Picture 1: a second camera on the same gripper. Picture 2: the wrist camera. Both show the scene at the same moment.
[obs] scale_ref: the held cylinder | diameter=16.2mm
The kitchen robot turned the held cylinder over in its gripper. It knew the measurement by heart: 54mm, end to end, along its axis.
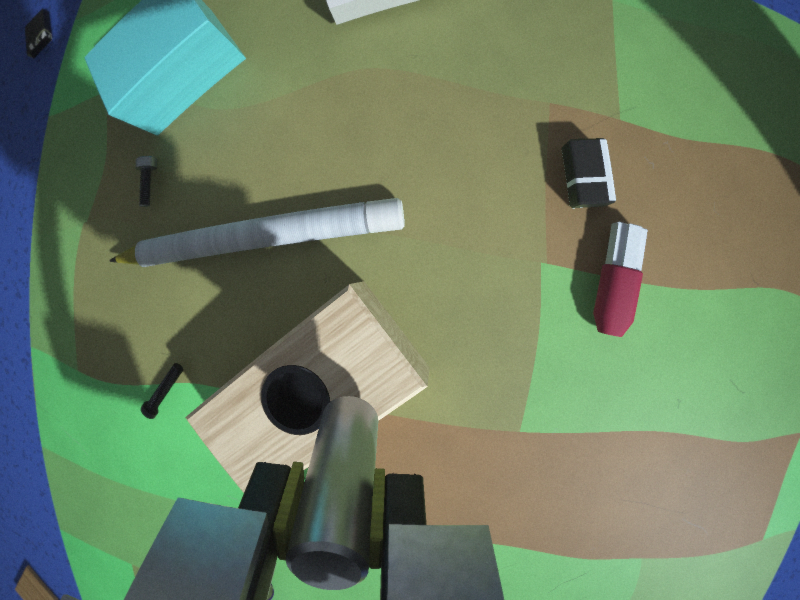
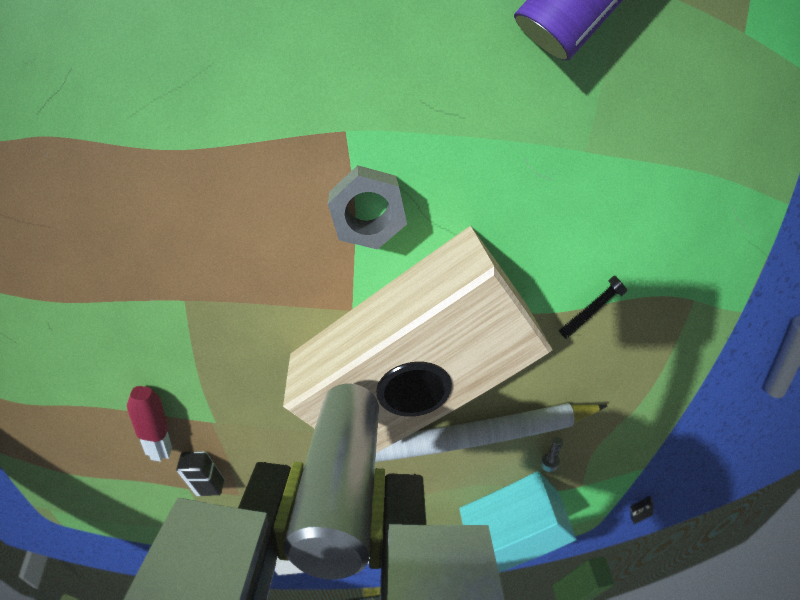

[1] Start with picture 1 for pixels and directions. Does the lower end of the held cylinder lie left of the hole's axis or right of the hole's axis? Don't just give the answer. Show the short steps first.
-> Tip at [350, 417], hole at [293, 401]
Gap along the axis ≈ 5.6 mm
Pushed straight in, it lands at [354, 411]
Its miss has a component of 60.3 px right
Scale that way ≈ 3.17 px/mm
Offset = 60.3 / 3.17 = 19.0 mm
=> right
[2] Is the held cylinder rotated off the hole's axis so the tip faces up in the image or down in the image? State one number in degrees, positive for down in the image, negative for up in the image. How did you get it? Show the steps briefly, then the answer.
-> Tip at [350, 417]
50 mm back along its center line: [328, 554]
If it were straight, that would be at [297, 504]
The difference has a component of 52.6 px down in the image
At about 4.16 px/mm, that's 52.6 / 4.16 = 12.6 mm
Its rear end leans asin(12.6 / 50) = 15° that way, so its tip points up in the image
=> -15
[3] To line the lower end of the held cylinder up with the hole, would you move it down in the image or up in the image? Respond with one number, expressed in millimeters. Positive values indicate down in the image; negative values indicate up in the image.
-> -2.0
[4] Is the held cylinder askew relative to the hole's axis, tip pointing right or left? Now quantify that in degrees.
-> left, 5 degrees
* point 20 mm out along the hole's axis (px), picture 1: [270, 423]
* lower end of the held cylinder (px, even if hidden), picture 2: [350, 405]
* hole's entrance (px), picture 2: [414, 392]
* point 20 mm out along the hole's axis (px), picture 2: [424, 445]
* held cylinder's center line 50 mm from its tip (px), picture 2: [327, 542]
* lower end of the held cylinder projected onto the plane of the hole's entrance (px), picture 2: [350, 391]
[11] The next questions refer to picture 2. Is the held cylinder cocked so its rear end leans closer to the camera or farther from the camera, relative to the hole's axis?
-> closer
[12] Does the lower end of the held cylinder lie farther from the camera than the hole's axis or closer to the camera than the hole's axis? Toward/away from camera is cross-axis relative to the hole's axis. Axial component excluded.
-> closer
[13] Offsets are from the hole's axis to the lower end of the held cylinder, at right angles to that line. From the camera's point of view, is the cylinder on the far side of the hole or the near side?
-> The near side
